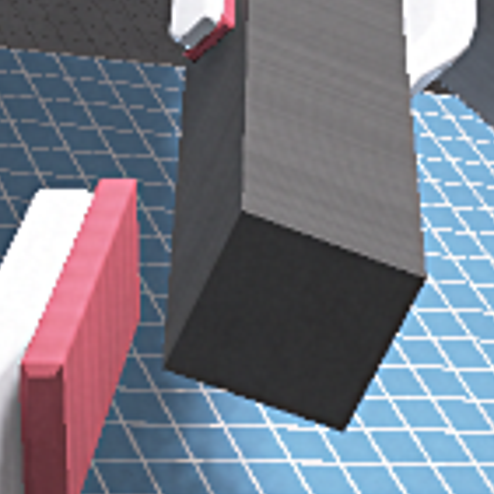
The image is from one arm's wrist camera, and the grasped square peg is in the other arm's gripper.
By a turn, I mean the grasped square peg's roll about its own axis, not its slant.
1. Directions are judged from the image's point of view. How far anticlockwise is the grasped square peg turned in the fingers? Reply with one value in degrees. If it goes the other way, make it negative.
21
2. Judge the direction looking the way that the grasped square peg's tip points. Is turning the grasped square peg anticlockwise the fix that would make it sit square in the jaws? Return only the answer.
Yes
